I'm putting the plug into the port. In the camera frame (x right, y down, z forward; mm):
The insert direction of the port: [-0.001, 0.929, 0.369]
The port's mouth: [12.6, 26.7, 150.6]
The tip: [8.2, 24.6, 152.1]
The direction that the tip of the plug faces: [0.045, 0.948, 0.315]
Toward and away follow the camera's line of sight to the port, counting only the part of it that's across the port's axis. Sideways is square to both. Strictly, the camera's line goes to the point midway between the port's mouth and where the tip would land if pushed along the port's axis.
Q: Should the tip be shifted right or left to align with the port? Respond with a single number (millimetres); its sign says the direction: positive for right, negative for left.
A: 4.5

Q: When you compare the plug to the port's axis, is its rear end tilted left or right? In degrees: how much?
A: Left, 3°

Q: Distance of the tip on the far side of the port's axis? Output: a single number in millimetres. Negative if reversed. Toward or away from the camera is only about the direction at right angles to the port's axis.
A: 1.8

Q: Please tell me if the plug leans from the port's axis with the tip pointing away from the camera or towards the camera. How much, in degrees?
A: Towards, 3°
